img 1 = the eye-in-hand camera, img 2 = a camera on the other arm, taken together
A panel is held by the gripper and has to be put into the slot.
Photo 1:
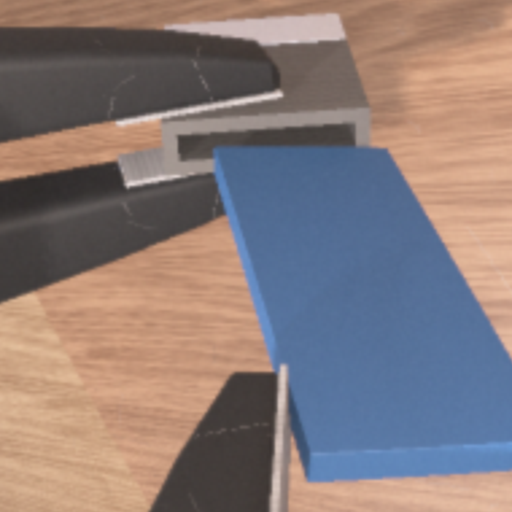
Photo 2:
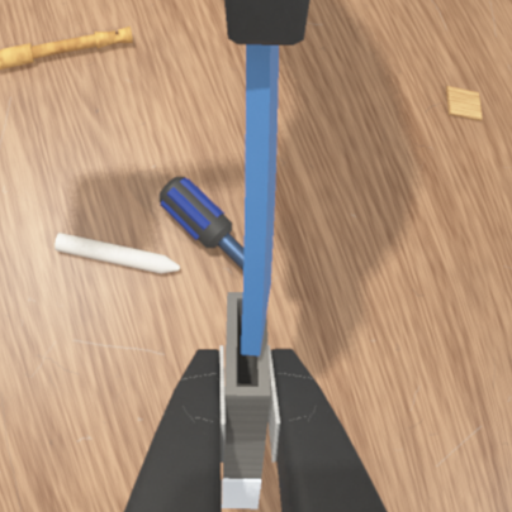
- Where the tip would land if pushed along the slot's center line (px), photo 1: [299, 152]
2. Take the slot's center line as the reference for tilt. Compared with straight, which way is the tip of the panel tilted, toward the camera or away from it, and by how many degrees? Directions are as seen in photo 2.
Toward the camera, 6°
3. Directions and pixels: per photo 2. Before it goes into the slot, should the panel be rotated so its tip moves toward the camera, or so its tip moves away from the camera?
It should be rotated so its tip moves away from the camera.
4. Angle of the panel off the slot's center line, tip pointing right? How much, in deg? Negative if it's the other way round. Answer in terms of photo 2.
0
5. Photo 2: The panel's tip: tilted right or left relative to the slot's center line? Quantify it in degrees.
0 degrees
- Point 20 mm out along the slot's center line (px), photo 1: [273, 187]
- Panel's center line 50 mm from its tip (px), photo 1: [359, 288]
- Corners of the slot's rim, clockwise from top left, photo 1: [176, 135], [355, 122], [356, 148], [179, 161]
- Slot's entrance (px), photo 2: [247, 339]
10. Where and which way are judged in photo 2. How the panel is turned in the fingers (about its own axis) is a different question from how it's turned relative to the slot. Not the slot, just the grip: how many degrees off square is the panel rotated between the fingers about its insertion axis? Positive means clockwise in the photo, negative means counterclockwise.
7°
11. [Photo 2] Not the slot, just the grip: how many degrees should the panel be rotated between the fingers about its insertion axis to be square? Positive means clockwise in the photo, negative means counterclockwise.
-7°
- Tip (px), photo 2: [257, 317]
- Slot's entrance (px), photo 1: [267, 141]
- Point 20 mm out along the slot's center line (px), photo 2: [249, 282]
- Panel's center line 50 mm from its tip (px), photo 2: [263, 146]
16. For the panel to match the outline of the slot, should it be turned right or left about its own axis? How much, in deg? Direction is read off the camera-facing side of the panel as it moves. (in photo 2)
Right, 7 degrees
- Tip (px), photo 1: [300, 158]
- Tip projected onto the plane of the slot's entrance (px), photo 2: [256, 324]
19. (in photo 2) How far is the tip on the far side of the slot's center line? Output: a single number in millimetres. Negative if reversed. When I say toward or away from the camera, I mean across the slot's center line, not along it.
6.4
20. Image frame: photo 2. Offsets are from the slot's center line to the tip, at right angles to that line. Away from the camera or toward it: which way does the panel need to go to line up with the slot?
toward
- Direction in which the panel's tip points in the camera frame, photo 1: [-0.15, -0.47, 0.87]
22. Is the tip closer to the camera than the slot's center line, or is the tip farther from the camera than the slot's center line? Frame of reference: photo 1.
Farther
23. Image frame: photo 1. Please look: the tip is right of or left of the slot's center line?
Right
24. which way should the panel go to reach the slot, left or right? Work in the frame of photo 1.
left
